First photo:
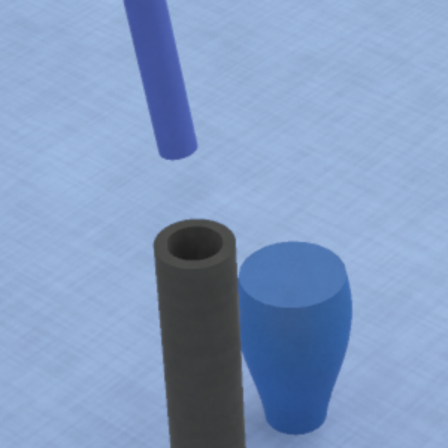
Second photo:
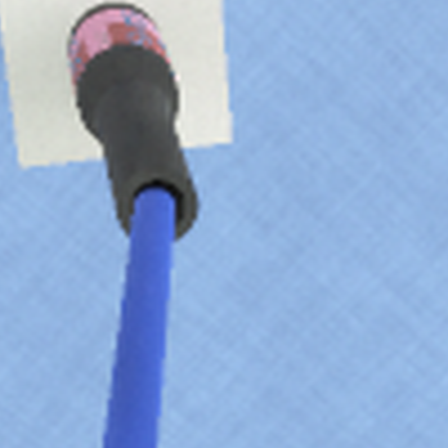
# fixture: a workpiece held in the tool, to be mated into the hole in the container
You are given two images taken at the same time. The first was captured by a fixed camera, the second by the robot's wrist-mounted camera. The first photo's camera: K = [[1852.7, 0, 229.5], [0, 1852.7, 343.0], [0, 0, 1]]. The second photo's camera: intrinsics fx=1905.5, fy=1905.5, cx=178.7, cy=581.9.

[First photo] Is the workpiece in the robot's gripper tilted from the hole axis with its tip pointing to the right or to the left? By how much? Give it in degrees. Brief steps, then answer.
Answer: Tip at [178, 148]
10 mm back along its center line: [160, 68]
If it were straight, that would be at [172, 68]
The difference has a component of 12.4 px to the left
At about 9.66 px/mm, that's 12.4 / 9.66 = 1.3 mm
Its back end leans asin(1.3 / 10) = 7° that way, so its tip points to the right
Answer: Right, 7 degrees

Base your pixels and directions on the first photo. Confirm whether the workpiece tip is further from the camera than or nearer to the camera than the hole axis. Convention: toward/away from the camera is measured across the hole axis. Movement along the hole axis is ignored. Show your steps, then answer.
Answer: The first photo: tip at [178, 148], hole at [194, 243]
The second photo: tip at [154, 209], hole at [157, 207]
Let g be the gap along the axis, d the offset away from the first photo's camera, and s the offset to the right in the first photo
s ≈ -1.1 mm
In the first photo it looks 10.2 mm out along the axis: 0.8 g + 0.6 d = 10.2
In the second photo it looks 0.2 mm out along the axis: 0.36 g - 0.91 d + 0.19 s = 0.2
Solving: g = 10.1 mm, d = 3.5 mm
Answer: Further

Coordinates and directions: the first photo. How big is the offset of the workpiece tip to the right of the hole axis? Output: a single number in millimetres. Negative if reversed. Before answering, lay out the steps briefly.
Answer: Tip at [178, 148], hole at [194, 243]
Gap along the axis ≈ 10.1 mm
Pushed straight in, it lands at [183, 224]
Its miss has a component of 9.8 px to the left
Scale that way ≈ 9.11 px/mm
Offset = 9.8 / 9.11 = 1.1 mm
Answer: -1.1

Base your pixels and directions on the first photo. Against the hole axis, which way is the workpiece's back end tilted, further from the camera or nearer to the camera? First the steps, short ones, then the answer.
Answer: If it were straight, the workpiece would be seen about 56° from end-on
It's seen about 58° from end-on
Its back end leans 58 - 56 = 2° further from the camera, so its tip points nearer to the camera
Answer: Further

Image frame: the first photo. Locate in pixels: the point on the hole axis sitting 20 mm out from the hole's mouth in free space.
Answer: [184, 87]

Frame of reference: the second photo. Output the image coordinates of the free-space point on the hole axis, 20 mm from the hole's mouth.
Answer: [176, 279]

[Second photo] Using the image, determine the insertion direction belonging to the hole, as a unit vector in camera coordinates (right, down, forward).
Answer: [-0.11, -0.52, 0.84]

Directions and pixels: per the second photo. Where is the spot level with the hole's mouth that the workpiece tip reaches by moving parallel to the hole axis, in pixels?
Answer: [146, 176]
